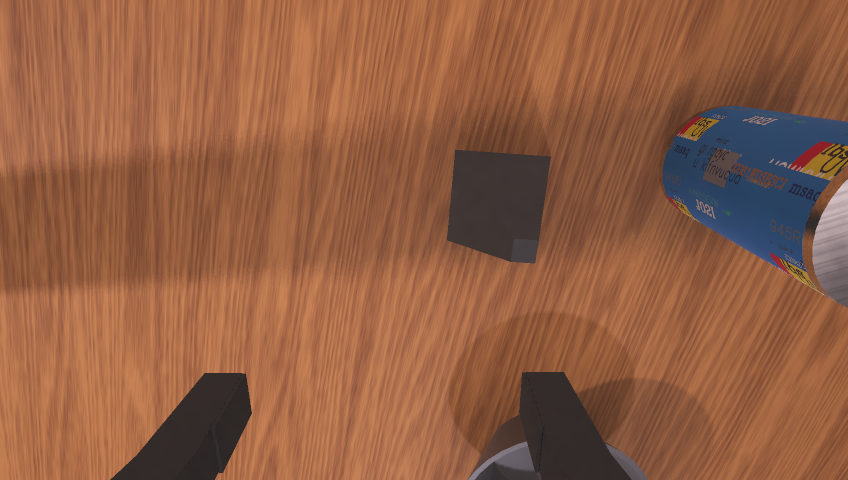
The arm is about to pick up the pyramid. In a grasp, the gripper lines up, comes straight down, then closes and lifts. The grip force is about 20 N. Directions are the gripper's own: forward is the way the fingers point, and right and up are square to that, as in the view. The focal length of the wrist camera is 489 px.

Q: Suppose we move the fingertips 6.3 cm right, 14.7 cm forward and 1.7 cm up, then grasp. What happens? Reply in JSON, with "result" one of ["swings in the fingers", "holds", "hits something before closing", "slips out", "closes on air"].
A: {"result": "holds"}

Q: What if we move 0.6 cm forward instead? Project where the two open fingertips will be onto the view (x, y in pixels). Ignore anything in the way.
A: (257, 377) and (515, 376)
